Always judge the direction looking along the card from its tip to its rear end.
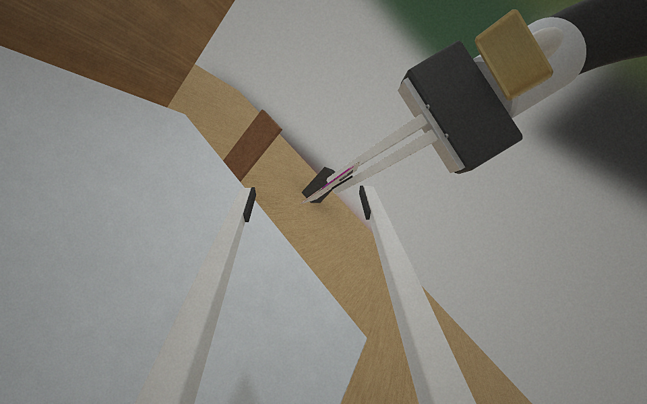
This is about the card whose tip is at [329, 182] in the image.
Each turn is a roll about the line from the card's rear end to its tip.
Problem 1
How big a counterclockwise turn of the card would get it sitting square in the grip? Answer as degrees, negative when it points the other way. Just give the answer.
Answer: -4
